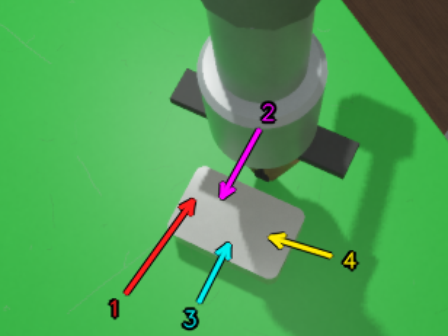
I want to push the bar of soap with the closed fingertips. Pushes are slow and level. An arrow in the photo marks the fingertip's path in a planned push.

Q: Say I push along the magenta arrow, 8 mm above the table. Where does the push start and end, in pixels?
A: From (258, 130) to (222, 196)

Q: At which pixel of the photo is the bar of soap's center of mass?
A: (237, 226)

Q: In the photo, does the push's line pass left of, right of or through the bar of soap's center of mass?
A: Left of it

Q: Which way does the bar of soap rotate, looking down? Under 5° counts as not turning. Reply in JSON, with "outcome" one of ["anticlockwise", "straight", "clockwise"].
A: {"outcome": "anticlockwise"}
